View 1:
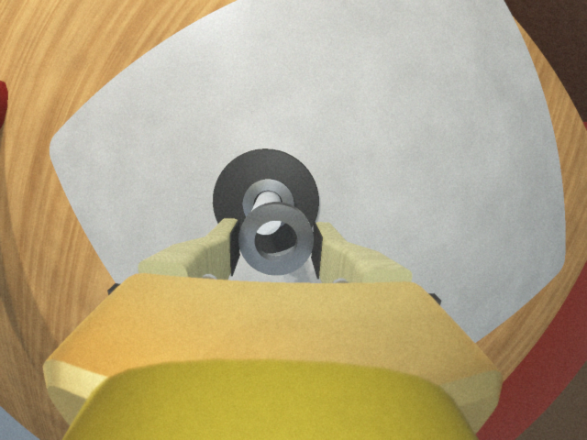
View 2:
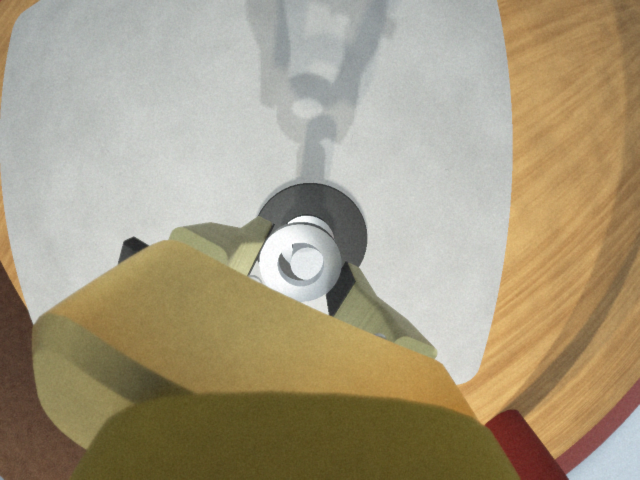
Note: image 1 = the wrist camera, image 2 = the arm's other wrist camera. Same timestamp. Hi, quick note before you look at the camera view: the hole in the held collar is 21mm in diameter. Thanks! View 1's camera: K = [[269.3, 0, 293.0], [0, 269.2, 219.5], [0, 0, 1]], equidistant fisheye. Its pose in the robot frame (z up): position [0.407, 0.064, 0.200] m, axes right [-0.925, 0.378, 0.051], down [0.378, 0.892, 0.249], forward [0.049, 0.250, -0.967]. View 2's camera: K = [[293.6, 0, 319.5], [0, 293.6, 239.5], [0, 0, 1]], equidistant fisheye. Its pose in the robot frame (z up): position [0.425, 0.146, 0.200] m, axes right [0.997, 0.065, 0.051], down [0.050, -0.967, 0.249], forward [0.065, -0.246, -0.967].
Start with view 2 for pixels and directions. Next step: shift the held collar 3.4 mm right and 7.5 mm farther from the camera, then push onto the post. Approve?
Yes. It's already straight, so go ahead.
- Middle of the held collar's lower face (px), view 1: [276, 237]
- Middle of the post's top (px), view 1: [265, 219]
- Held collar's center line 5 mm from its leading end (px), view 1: [276, 240]
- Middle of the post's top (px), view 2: [307, 264]
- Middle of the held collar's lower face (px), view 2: [300, 259]
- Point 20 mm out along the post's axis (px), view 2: [308, 278]
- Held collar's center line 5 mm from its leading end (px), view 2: [300, 263]
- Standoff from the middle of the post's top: 15.6 mm
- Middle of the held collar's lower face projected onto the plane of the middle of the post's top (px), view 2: [301, 250]
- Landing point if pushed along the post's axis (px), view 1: [276, 228]
